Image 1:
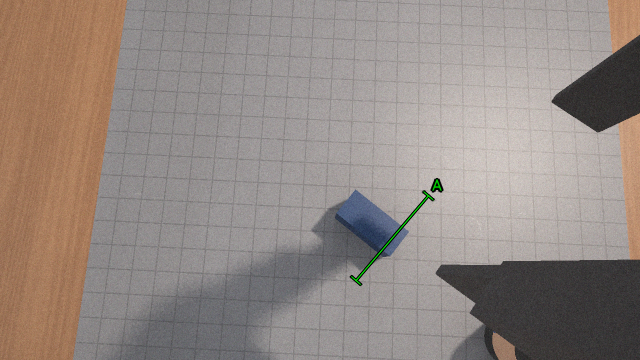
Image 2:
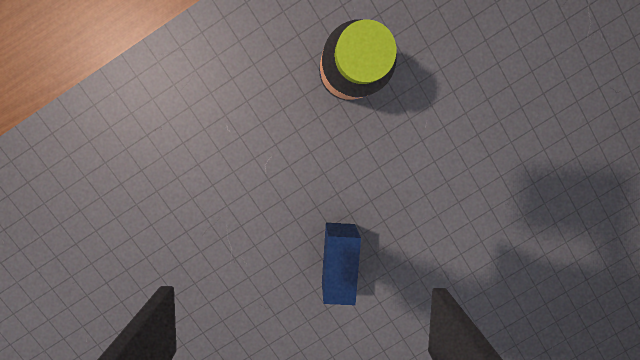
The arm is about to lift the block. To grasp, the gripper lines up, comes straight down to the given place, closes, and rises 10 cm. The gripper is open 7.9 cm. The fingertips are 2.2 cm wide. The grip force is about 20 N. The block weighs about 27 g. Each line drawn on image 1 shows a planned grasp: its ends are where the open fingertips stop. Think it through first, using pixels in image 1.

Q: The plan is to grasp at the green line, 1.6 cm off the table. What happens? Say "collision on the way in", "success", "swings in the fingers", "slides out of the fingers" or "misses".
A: Open fingertips: (356, 280) and (428, 195)
Way in: clear.
The fingers overlap it by 1.6 cm from their tips.
Width at the pads: 2.1 cm
Once gripped, the pads press on it head-on.
Weight: about 27 g
Center of mass: (369, 224), 1.7 cm horizontally from the middle of where it's gripped
The pads can hold that.
Answer: success
